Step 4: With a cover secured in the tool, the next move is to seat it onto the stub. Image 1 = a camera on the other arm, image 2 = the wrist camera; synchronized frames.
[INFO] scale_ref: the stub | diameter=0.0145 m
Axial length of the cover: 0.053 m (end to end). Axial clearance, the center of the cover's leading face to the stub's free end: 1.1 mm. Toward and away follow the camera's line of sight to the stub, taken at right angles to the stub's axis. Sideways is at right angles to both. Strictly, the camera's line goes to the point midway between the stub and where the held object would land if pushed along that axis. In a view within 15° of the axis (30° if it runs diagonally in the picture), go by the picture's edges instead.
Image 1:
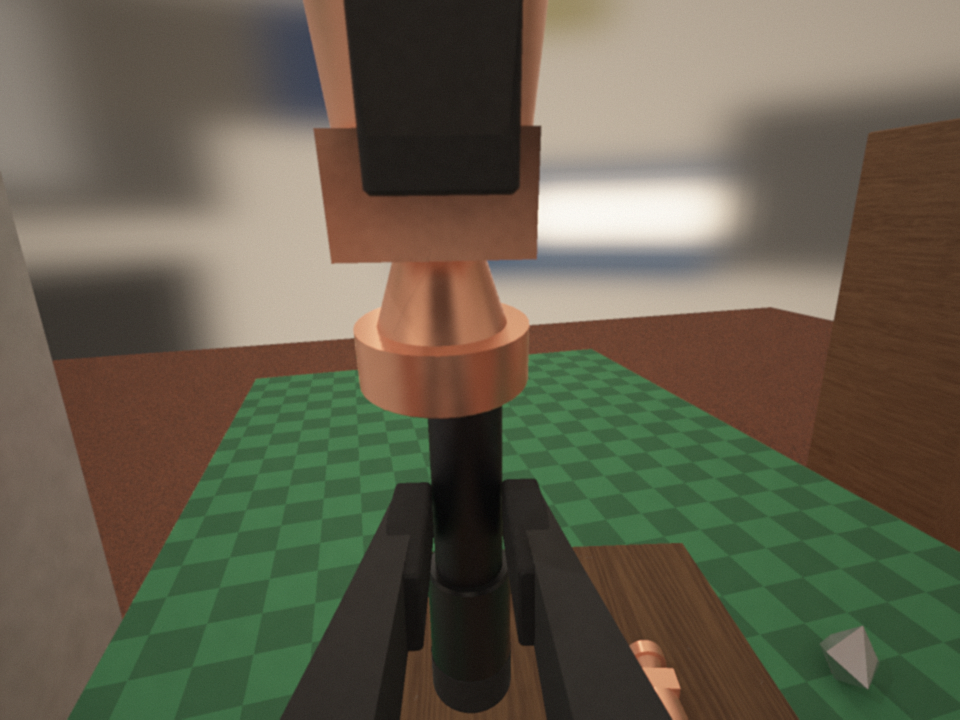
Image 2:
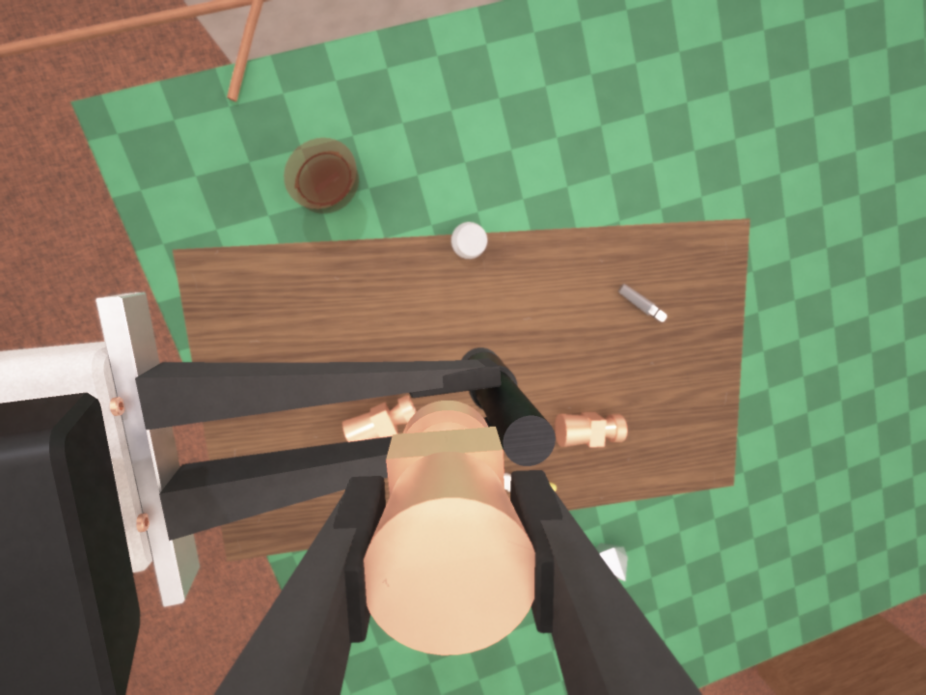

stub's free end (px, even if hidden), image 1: (462, 338)
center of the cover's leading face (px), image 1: (444, 377)
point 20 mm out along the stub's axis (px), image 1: (459, 226)
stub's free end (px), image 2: (529, 441)
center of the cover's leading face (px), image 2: (446, 442)
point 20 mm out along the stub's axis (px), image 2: (552, 474)
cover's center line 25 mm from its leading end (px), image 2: (448, 489)
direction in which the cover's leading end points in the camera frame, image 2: [-0.04, -0.20, 0.98]
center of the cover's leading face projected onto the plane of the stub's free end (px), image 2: (446, 440)
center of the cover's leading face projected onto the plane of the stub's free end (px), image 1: (444, 384)
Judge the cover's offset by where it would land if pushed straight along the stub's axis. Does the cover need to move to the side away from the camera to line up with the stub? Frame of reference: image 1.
Yes
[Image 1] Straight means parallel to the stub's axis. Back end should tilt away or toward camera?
away
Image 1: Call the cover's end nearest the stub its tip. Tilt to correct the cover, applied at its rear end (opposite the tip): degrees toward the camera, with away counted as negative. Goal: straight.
-5°
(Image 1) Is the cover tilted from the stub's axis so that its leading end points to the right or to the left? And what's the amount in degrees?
0 degrees
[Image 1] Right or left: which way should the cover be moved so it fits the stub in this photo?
right
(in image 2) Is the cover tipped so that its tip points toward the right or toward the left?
Its tip points toward the right.
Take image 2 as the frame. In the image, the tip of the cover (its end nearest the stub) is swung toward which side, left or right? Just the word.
right
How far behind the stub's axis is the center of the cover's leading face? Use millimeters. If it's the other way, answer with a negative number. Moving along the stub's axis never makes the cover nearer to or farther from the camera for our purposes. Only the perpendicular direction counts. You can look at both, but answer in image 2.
-10.2
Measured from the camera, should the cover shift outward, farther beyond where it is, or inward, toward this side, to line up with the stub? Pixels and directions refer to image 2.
Outward
